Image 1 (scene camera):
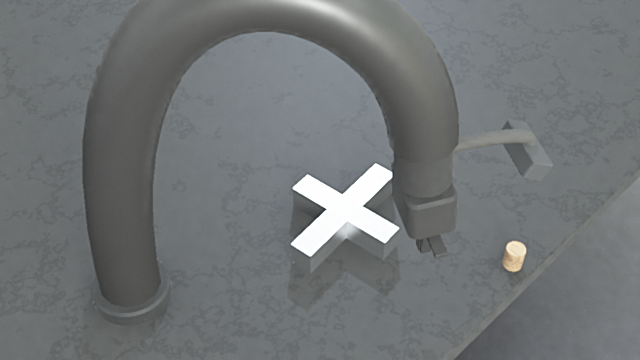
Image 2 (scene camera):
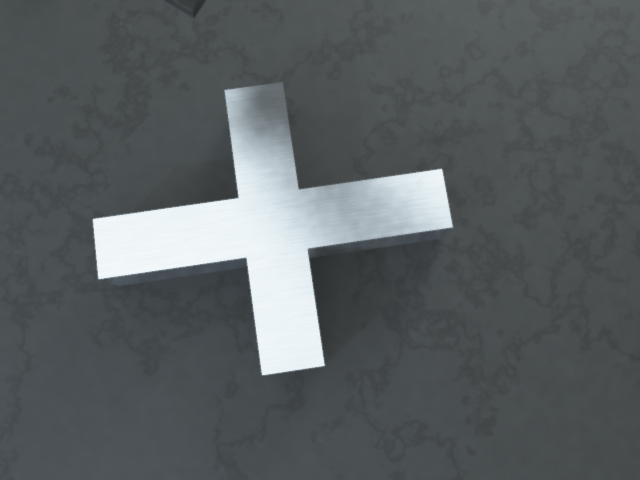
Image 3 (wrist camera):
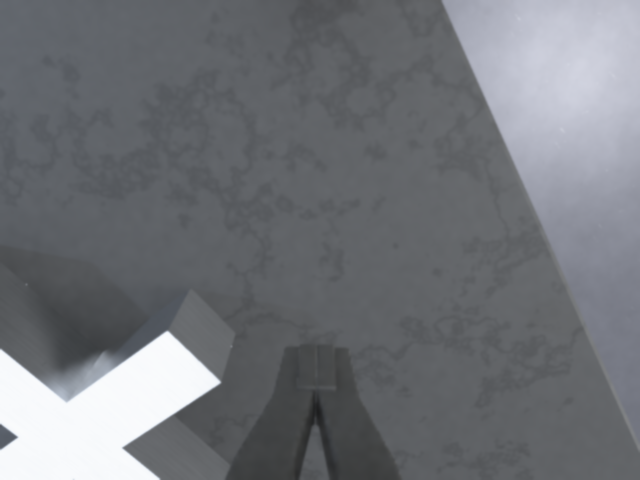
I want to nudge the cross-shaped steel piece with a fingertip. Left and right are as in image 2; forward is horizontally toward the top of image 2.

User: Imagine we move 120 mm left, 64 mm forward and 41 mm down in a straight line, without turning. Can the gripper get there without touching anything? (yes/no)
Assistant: no
